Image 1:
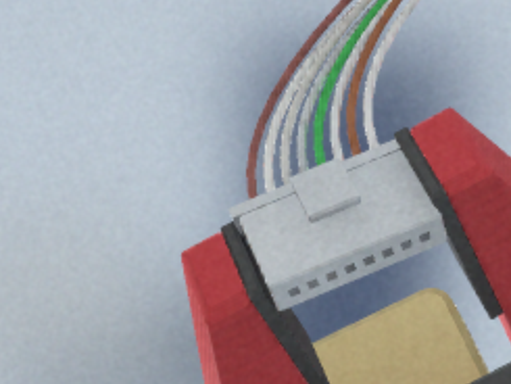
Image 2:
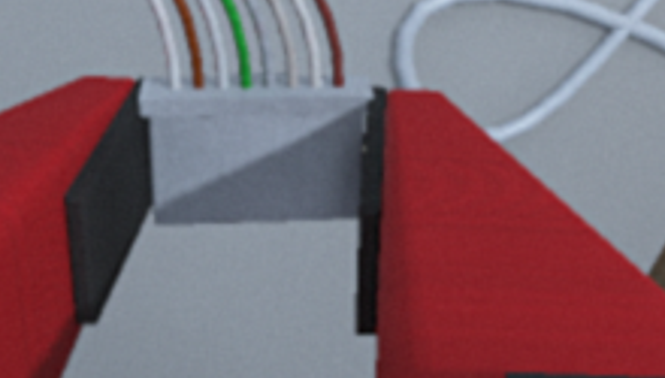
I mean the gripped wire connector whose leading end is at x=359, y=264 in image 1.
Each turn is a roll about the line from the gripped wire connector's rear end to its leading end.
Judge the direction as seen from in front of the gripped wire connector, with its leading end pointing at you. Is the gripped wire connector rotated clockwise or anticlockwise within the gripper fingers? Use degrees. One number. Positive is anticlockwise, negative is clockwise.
-8

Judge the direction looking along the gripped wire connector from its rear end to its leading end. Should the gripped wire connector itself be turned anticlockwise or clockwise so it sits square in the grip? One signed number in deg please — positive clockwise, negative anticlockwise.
8

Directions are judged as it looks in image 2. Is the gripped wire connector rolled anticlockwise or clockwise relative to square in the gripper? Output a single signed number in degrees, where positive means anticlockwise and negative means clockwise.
8

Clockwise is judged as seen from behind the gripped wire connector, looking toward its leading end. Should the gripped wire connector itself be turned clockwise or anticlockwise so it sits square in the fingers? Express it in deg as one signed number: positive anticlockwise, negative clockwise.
-8
